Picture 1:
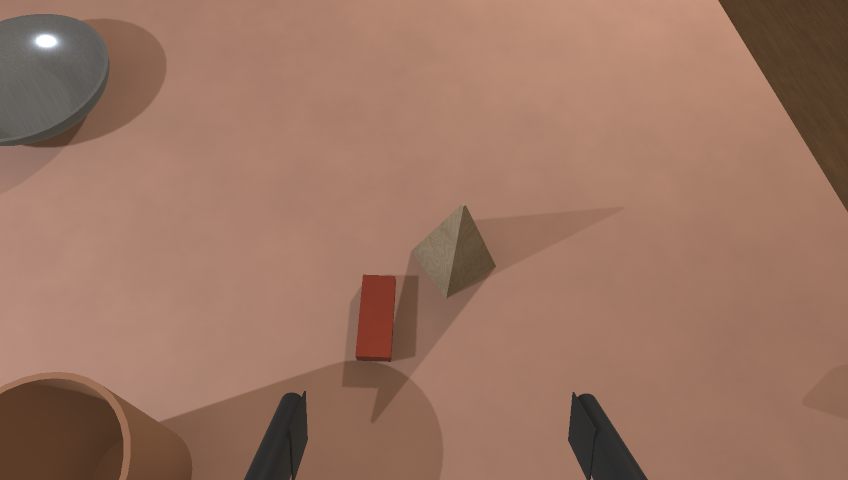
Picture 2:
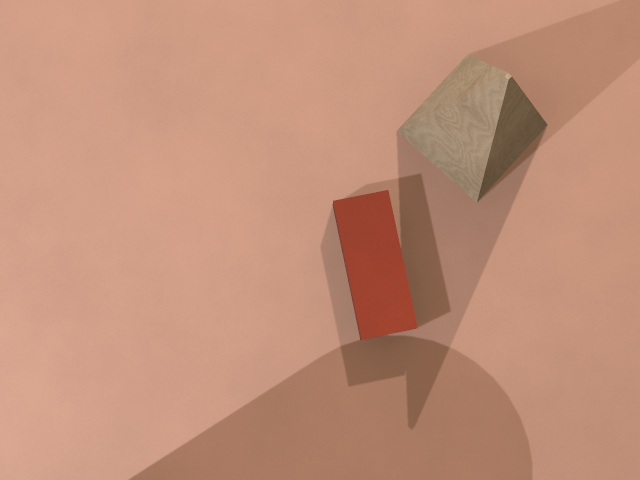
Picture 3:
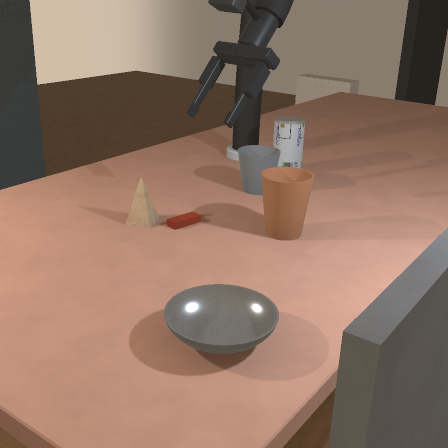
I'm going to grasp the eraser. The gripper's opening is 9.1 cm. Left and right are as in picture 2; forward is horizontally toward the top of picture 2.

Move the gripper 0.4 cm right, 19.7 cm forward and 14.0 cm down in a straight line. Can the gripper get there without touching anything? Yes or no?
Yes
